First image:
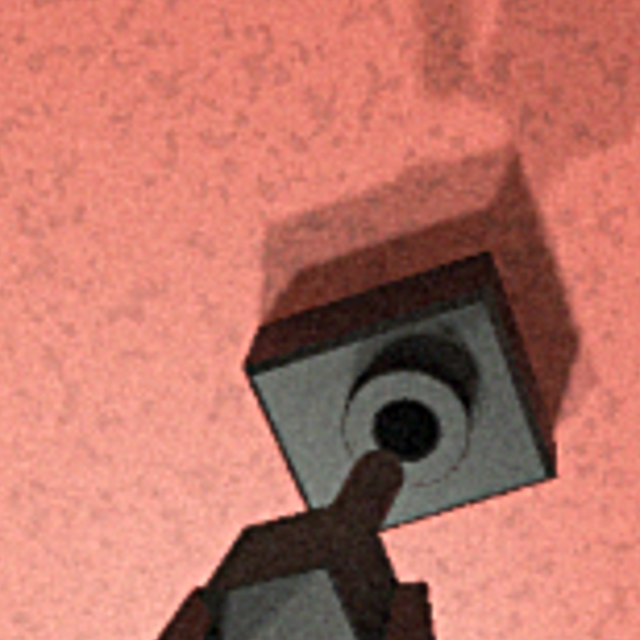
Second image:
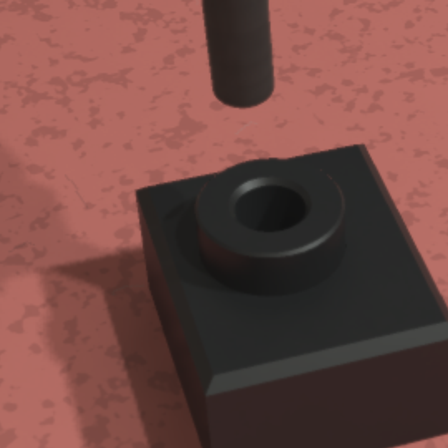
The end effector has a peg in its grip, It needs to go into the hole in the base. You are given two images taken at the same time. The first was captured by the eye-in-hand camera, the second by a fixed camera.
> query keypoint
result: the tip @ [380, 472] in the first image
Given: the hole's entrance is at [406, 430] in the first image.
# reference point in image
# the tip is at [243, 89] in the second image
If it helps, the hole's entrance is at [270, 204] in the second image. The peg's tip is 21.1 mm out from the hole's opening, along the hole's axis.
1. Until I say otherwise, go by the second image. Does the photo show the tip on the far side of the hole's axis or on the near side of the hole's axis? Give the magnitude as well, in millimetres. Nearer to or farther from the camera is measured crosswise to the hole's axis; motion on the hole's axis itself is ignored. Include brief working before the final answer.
The second image: tip at [243, 89], hole at [270, 204]
The first image: tip at [380, 472], hole at [406, 430]
Let g be the gap along the axis, d the offset away from the second image's camera, and s the offset to the right in the second image
s ≈ -2.4 mm
In the second image it looks 14.4 mm out along the axis: 0.75 g + 0.66 d + 0.01 s = 14.4
In the first image it looks -2.9 mm across the axis (right is positive): 0.96 d + 0.26 s = -2.9
Solving: g = 21.3 mm, d = -2.4 mm
So: 2.4 mm to the near side
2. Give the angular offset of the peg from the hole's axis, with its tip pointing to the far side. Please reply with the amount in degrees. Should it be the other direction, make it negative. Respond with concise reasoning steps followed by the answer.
If it were straight, the peg would be seen about 53° from end-on
It's seen about 45° from end-on
Its rear end leans 53 - 45 = 8° to the near side, so its tip points to the far side
So: 8
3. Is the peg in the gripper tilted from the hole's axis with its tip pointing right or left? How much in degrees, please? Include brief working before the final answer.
Tip at [243, 89]
10 mm back along its center line: [237, 29]
If it were straight, that would be at [239, 21]
The difference has a component of 1.7 px left
At about 8.36 px/mm, that's 1.7 / 8.36 = 0.2 mm
Its rear end leans asin(0.2 / 10) = 1° that way, so its tip points right
So: 1° right
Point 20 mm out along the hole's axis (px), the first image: [399, 482]
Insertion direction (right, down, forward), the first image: [-0.02, -0.51, 0.86]
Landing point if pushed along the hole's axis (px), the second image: [252, 216]
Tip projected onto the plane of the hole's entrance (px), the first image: [389, 417]
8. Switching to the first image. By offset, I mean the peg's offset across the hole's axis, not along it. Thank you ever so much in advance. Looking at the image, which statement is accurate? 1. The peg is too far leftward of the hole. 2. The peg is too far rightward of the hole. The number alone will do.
1
